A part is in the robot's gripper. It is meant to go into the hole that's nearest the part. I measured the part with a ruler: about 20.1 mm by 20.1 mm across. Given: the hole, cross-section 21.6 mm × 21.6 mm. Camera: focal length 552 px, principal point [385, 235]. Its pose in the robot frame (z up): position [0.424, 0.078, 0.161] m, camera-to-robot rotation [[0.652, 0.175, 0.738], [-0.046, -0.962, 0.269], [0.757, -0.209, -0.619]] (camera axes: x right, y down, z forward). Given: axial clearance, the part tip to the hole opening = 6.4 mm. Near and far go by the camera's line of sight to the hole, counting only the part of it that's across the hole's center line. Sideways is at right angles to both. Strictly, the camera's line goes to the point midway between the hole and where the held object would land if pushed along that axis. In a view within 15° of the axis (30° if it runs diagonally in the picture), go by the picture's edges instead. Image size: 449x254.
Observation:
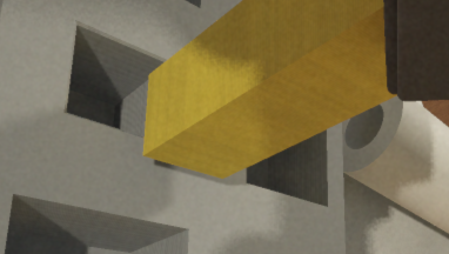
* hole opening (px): [122, 85]
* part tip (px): [187, 128]
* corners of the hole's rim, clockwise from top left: [77, 23], [169, 63], [164, 142], [67, 111]
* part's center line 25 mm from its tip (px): [251, 88]
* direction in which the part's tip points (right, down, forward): [-0.76, 0.21, 0.62]
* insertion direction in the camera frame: [-0.76, 0.21, 0.62]
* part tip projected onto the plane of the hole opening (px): [173, 137]
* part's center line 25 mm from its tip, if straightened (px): [251, 89]
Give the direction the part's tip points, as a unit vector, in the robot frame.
[0.00, 0.00, -1.00]
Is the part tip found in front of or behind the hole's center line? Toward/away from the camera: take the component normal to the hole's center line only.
behind
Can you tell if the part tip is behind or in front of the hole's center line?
behind
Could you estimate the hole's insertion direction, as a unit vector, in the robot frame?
[0.00, 0.00, -1.00]
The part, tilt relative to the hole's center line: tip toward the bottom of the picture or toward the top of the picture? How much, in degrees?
0°
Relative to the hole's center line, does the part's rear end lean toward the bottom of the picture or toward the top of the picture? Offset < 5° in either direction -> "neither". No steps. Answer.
neither
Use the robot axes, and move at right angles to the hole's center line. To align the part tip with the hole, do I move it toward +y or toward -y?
+y
